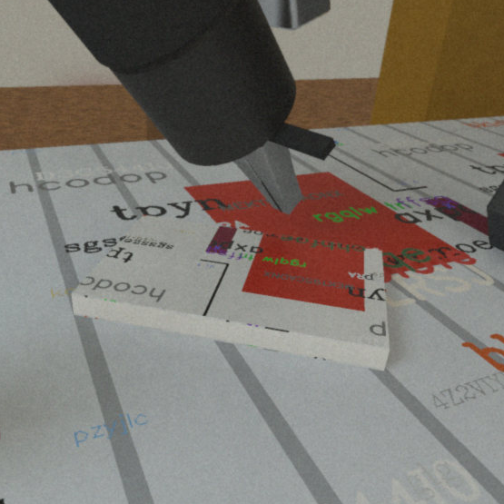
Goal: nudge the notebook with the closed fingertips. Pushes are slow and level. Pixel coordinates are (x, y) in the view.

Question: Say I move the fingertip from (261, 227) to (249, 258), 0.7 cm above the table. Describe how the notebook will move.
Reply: It slides along with almost no turn.
